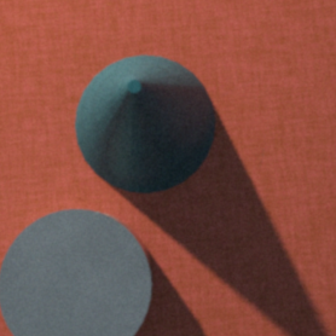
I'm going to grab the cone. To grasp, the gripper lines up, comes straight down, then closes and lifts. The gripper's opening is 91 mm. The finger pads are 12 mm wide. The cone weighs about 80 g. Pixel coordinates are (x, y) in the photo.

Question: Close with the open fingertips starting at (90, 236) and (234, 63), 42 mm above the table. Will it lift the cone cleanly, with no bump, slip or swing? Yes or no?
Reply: No
